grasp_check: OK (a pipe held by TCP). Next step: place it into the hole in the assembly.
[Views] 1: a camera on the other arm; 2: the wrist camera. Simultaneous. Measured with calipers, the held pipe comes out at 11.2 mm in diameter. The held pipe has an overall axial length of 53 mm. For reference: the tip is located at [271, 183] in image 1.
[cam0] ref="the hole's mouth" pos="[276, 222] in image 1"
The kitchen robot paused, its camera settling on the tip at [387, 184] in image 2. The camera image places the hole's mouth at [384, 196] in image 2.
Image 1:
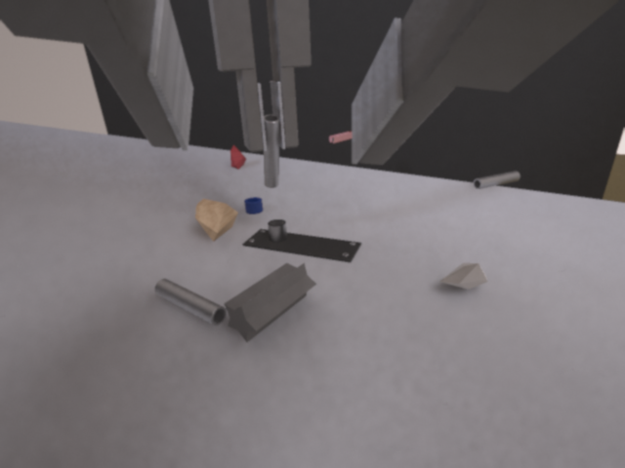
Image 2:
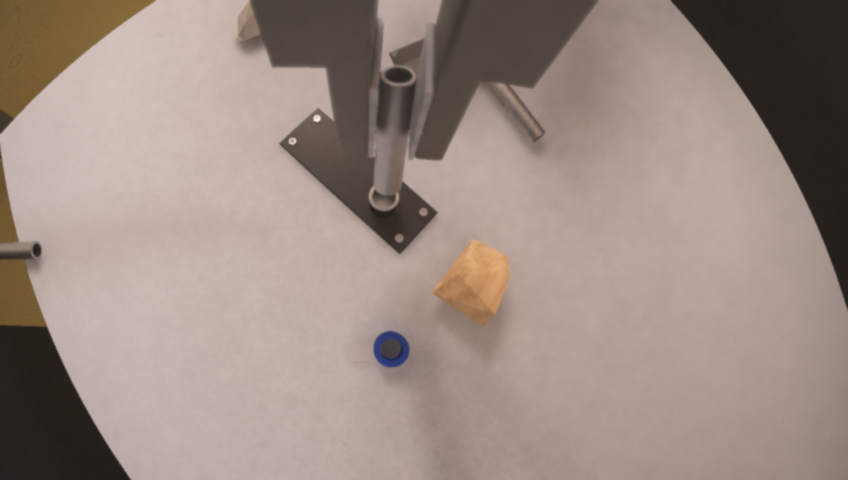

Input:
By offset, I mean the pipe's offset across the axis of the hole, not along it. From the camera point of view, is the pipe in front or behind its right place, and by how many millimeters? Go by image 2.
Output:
In front, 4.3 mm
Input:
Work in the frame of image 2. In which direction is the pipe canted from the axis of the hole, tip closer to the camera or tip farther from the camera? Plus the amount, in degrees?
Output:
19° closer
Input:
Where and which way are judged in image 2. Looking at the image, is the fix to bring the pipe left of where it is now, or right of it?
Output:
The fix is to bring it left.
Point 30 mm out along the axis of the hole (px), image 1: [273, 186]
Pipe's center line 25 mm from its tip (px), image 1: [271, 155]
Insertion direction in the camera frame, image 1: [0.04, 0.90, 0.43]
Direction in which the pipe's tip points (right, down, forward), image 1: [-0.07, 0.72, 0.69]
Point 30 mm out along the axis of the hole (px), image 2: [386, 174]
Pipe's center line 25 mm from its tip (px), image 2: [391, 140]
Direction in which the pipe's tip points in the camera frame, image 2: [-0.15, 0.51, 0.85]
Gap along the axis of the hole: 30.8 mm
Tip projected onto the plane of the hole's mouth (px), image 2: [384, 205]
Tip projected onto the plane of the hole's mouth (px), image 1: [274, 220]
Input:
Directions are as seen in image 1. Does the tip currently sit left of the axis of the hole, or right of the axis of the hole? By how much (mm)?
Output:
1.4 mm left
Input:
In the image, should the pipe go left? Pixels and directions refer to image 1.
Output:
No
